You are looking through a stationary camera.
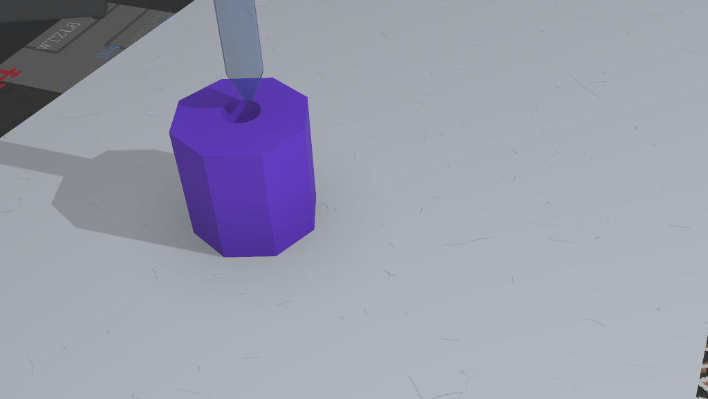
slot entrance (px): (240, 111)
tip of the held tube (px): (249, 99)
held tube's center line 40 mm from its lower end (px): (236, 14)
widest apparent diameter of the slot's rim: 41 px
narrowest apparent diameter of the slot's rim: 23 px
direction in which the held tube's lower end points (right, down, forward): [0.03, 0.75, 0.67]
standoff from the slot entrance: 3 mm
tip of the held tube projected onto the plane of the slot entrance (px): (249, 105)
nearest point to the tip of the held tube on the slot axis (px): (239, 105)
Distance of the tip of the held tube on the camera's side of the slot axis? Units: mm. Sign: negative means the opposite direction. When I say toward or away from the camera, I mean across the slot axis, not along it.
-3
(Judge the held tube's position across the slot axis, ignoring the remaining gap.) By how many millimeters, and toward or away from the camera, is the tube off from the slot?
3 mm away from the camera.
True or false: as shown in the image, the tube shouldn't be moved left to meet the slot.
False
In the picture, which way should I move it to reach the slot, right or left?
left
